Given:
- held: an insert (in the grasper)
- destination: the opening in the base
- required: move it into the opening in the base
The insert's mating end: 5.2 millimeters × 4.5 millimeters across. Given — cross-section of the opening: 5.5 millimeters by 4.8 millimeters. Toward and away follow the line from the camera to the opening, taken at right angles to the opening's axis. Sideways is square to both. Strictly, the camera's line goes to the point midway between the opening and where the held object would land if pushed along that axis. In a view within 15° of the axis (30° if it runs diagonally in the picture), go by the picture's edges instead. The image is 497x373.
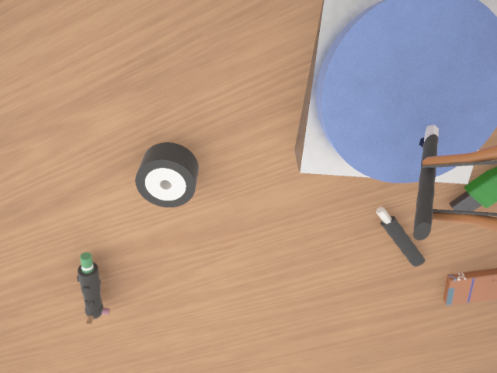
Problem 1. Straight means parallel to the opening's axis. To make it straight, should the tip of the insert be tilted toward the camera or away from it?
The tip should be tilted 14° toward the camera.

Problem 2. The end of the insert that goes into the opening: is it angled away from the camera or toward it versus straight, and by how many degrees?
Away from the camera, 14°

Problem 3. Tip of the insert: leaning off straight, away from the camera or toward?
Away

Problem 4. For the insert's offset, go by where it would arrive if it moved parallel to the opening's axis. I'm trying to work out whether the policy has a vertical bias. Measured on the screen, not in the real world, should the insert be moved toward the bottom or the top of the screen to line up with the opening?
Bottom

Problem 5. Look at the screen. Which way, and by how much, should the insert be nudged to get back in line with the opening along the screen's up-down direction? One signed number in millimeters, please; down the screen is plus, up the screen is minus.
+5.8 mm

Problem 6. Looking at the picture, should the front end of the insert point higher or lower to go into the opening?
lower
